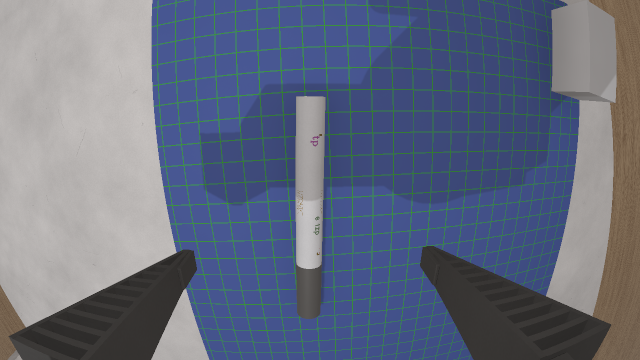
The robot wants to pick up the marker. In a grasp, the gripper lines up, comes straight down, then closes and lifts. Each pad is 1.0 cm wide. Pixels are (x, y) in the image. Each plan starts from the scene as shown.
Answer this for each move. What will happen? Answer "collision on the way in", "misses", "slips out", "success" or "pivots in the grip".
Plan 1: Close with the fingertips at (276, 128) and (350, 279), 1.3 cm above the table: slips out
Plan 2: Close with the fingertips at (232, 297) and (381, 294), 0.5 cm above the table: success
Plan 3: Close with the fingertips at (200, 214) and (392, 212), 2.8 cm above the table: misses
